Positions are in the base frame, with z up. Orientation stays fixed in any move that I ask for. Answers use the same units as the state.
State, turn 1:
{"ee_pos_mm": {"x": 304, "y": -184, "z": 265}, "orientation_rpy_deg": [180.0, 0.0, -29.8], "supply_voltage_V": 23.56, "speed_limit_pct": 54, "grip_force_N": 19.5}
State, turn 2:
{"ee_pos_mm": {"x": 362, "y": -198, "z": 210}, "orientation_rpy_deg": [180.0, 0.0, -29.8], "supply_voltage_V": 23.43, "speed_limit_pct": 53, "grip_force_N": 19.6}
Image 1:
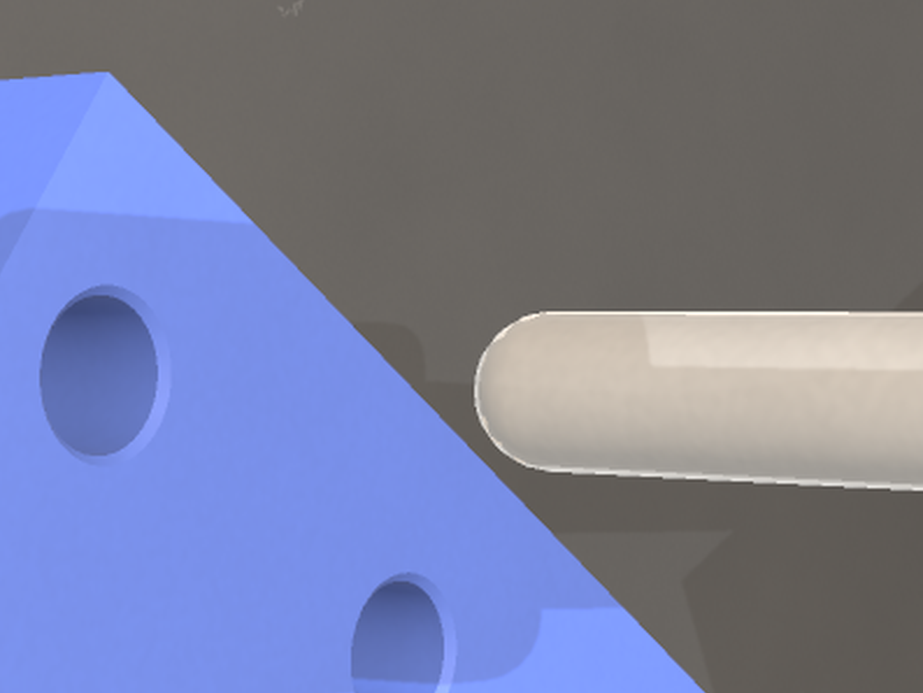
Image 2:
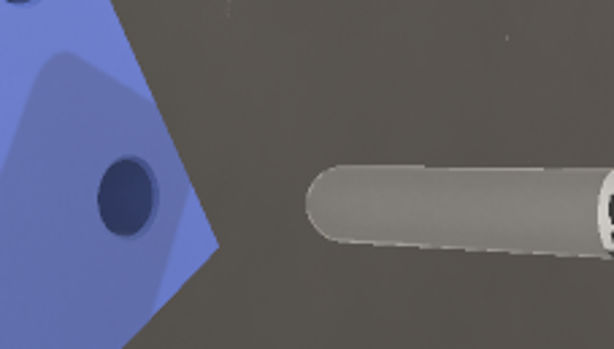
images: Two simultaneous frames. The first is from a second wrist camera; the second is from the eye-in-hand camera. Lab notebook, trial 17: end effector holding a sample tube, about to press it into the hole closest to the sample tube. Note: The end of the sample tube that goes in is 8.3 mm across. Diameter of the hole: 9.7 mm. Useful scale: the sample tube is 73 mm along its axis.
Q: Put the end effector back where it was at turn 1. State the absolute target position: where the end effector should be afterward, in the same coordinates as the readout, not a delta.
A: {"x": 304, "y": -184, "z": 265}
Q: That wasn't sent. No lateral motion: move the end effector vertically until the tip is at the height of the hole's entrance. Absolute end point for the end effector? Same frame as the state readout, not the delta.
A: {"x": 362, "y": -198, "z": 180}
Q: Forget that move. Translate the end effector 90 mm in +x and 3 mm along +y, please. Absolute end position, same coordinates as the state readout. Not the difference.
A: {"x": 452, "y": -195, "z": 210}
